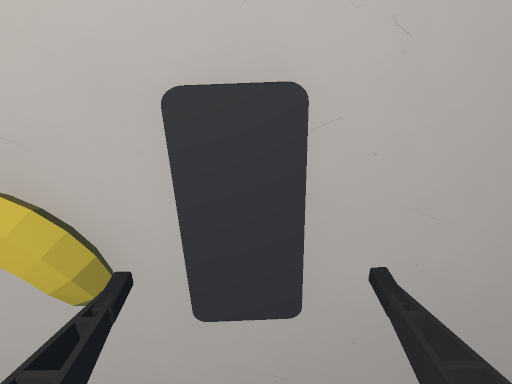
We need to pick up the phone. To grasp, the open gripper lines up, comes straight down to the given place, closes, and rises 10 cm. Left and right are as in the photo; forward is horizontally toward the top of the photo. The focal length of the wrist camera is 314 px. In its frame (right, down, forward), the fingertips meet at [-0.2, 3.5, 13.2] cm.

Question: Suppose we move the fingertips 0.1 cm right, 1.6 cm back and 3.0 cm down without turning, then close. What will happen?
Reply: The fingers miss it, and close on air.
